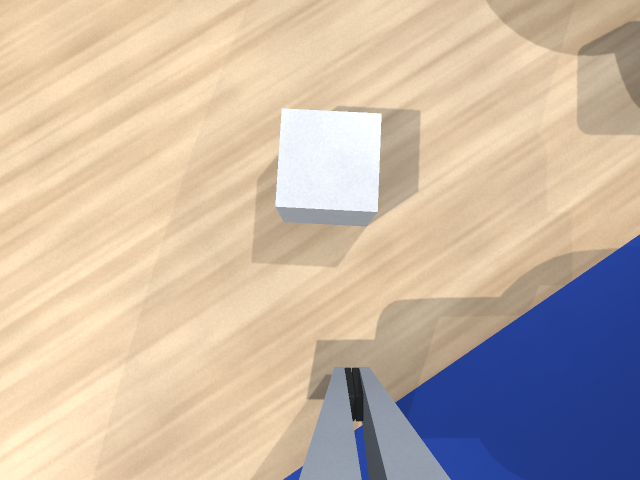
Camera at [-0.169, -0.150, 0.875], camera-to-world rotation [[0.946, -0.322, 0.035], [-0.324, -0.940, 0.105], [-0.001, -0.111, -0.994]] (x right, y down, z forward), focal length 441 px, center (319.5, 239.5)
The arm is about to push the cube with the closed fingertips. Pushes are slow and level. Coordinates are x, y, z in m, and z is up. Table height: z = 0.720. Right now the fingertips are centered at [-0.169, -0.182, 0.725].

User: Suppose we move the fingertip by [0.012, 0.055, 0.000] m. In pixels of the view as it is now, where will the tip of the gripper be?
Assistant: [330, 211]

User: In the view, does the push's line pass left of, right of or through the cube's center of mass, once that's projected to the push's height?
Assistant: Through it

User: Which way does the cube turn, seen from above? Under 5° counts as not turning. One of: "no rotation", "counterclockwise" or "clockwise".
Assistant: no rotation
